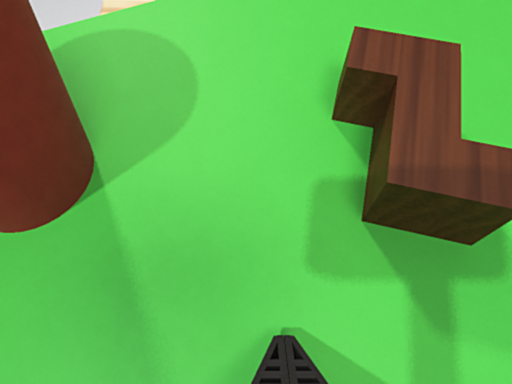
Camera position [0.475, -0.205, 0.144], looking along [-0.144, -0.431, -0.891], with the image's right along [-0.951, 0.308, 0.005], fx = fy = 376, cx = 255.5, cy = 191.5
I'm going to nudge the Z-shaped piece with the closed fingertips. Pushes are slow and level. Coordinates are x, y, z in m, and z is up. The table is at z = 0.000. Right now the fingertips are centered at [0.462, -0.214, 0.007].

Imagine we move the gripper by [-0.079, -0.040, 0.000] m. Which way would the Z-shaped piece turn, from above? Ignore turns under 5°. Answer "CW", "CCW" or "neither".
CCW

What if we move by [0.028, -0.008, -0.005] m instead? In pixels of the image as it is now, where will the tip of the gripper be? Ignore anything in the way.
[199, 345]

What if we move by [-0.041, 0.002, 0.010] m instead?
[406, 304]

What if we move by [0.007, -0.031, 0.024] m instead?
[234, 242]

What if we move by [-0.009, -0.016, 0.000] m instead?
[293, 289]

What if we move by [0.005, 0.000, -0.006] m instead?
[269, 348]

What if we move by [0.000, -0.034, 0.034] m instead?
[252, 213]
